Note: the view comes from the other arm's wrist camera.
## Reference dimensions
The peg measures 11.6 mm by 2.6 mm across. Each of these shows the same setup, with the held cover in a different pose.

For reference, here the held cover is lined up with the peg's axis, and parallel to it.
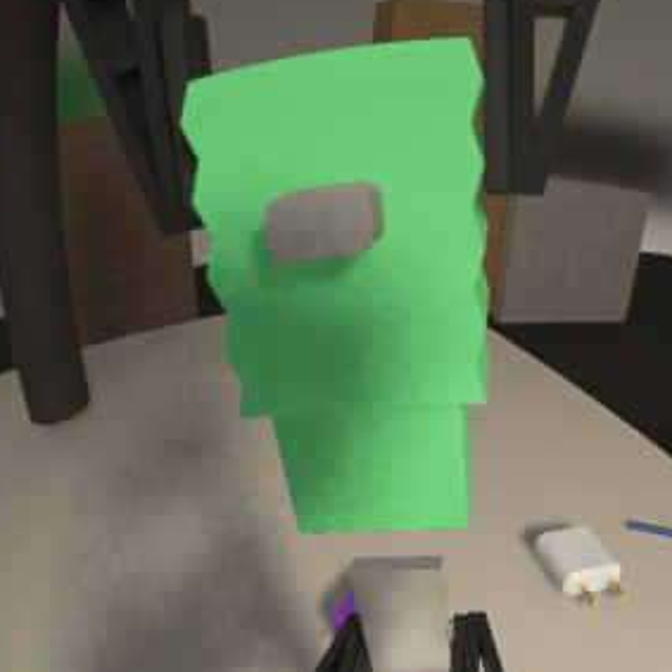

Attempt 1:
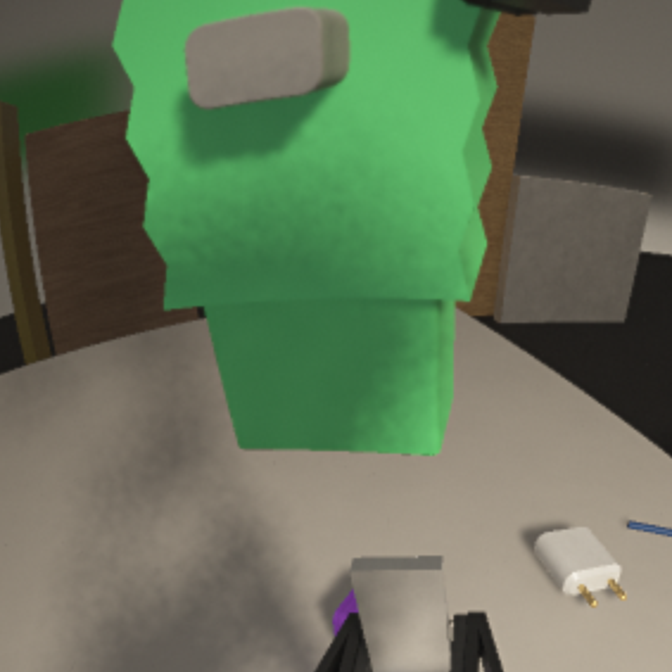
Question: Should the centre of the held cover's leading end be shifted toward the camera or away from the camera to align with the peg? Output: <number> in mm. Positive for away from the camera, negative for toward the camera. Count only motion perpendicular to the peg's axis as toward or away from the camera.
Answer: 5.5

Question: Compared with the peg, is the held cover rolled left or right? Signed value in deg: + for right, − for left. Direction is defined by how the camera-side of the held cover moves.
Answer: -3
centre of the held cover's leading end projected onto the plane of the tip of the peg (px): [378, 596]

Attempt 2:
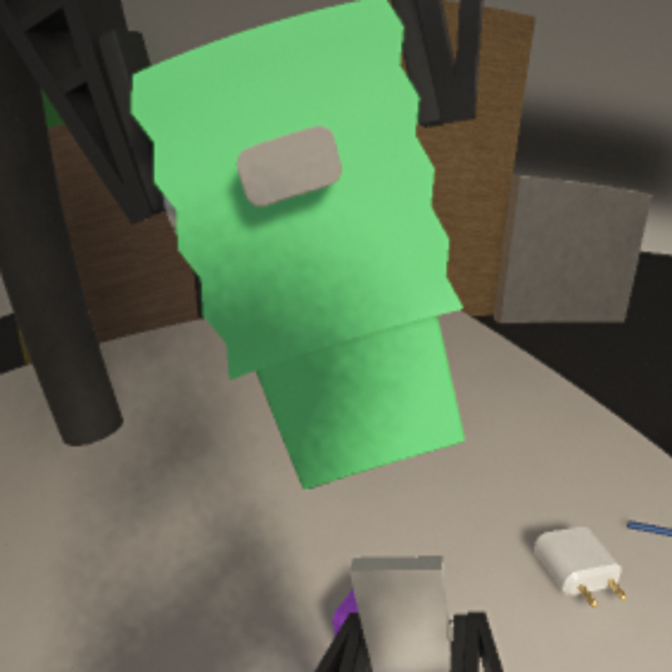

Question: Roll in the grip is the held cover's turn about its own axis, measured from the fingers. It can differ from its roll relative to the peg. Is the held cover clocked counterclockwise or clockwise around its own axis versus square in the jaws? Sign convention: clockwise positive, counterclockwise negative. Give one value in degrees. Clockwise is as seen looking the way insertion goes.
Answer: -15

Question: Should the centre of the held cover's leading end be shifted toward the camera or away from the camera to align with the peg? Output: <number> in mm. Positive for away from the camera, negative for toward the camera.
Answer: -5.5

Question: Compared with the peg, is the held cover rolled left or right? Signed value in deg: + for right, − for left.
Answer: 15
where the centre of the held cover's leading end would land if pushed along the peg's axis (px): [392, 536]

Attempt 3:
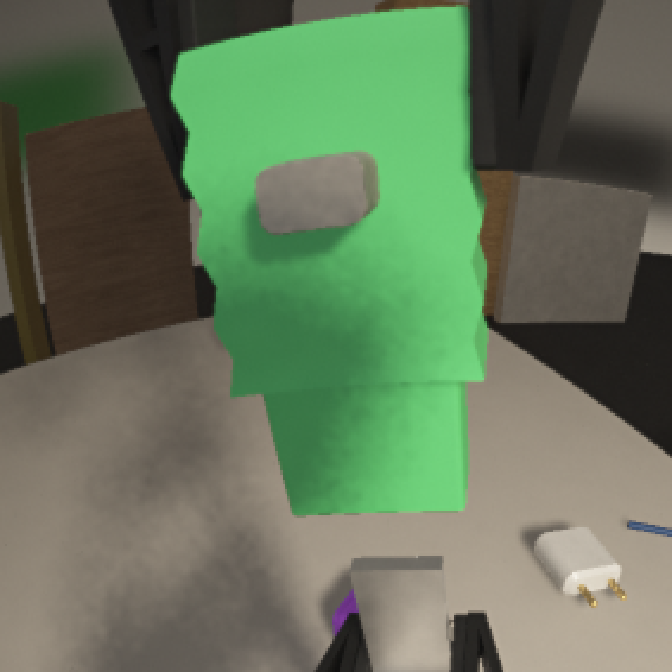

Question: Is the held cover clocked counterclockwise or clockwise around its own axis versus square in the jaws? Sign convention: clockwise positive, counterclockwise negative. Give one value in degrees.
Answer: -21

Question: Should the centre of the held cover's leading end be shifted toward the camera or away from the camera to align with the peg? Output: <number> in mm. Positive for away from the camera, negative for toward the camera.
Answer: 0.3

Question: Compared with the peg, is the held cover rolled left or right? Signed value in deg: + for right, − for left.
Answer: 0
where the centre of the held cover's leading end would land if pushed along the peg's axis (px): [394, 565]

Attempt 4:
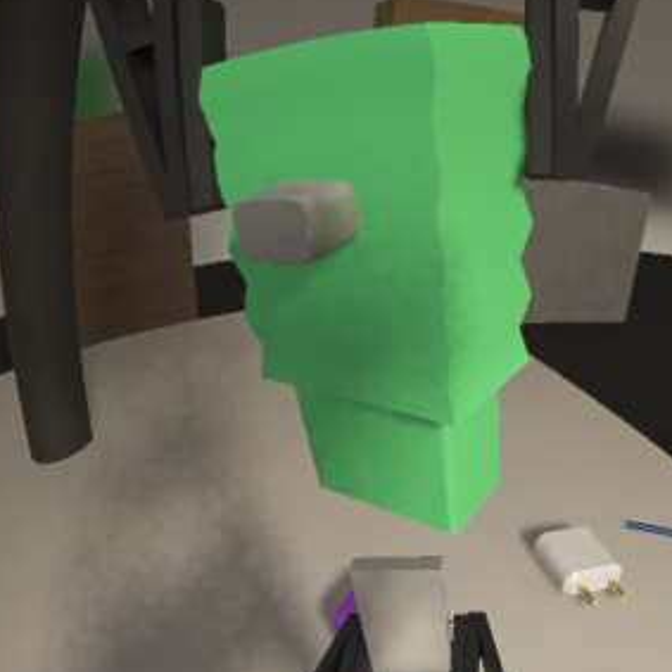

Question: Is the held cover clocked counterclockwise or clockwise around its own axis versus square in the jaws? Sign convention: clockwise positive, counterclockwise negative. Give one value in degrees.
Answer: 29

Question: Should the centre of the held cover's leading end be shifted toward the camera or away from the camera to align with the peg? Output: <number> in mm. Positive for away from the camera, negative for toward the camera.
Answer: -1.3

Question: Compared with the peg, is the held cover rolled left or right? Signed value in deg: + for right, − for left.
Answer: -29
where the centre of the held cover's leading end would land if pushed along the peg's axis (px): [415, 553]

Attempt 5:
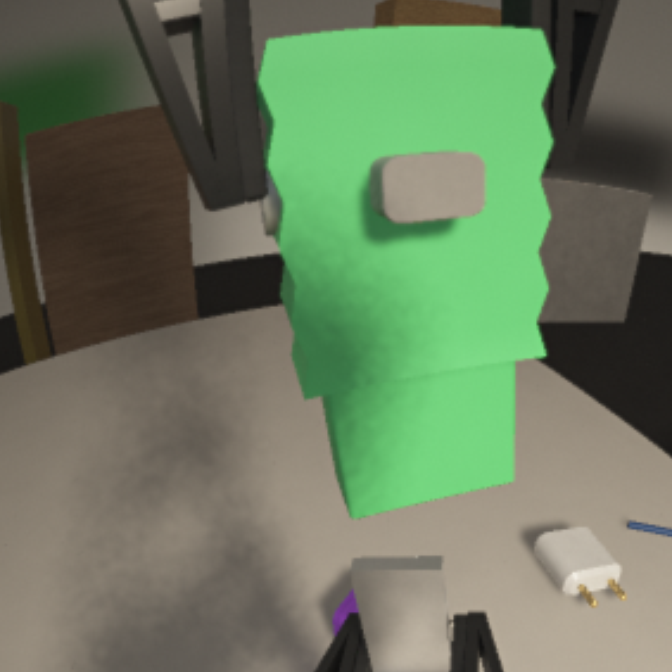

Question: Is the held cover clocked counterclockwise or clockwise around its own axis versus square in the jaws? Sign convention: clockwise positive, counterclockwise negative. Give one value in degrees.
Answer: 9

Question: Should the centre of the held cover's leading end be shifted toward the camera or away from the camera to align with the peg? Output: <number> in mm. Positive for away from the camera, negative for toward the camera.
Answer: -1.9

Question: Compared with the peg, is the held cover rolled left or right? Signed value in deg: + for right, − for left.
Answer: 22
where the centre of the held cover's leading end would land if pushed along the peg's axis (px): [430, 549]

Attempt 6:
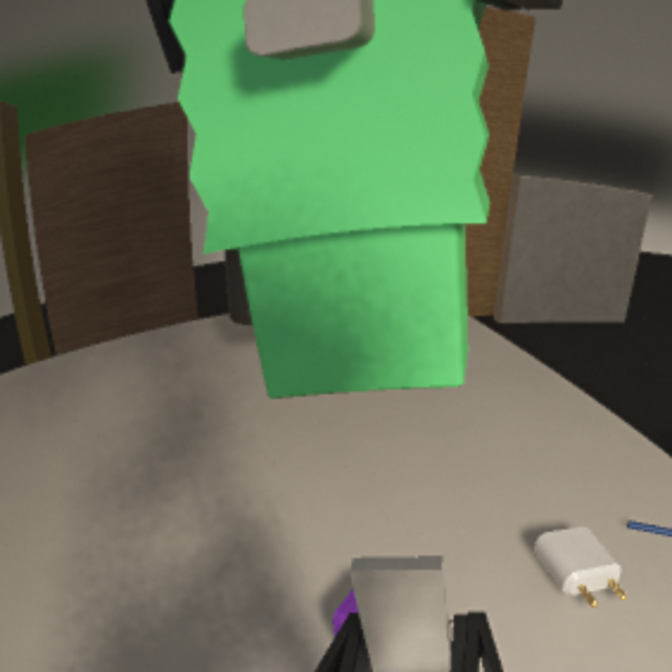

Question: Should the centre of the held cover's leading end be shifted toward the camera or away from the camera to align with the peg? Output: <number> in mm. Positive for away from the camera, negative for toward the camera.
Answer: 0.2

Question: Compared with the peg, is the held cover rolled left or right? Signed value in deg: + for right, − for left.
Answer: 0
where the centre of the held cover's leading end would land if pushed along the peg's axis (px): [397, 563]

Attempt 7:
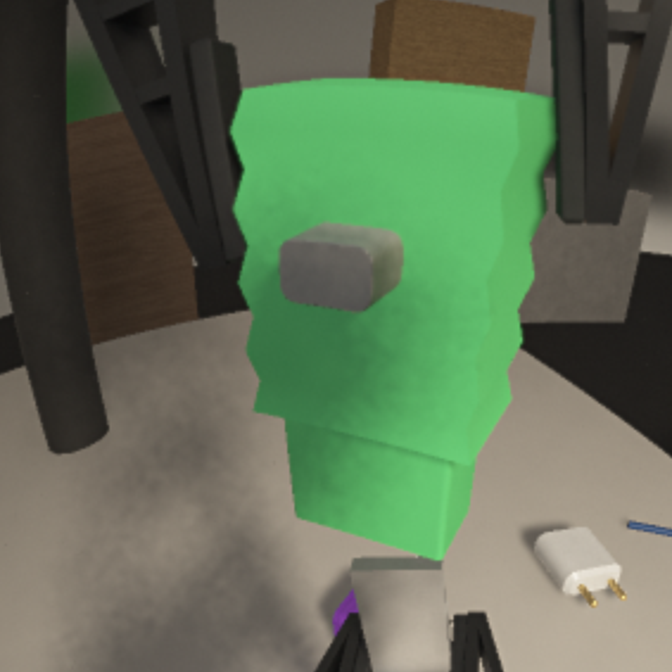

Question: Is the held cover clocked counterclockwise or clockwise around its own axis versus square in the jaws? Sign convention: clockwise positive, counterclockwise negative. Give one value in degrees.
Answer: 17

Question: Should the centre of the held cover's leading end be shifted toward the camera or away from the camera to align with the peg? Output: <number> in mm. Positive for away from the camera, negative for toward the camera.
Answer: -2.4

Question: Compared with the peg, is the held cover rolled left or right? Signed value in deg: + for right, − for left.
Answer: -17
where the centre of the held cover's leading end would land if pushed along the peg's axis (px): [388, 552]
